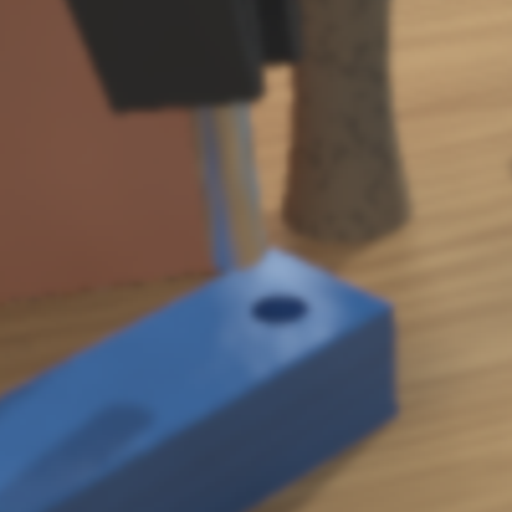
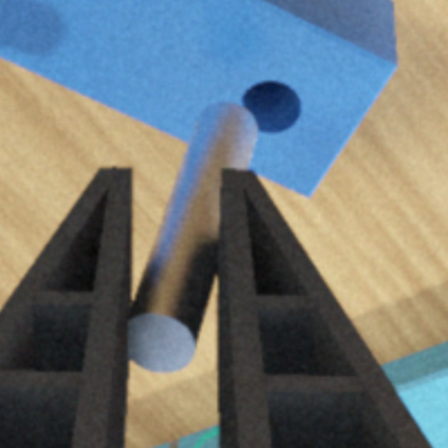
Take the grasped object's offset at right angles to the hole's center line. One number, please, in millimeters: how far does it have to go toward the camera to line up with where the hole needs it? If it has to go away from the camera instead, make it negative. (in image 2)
-2.5 mm
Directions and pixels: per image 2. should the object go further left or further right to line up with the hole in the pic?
further right
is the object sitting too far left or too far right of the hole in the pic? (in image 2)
too far left
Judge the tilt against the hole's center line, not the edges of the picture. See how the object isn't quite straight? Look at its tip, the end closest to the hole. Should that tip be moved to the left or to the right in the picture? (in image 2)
Left
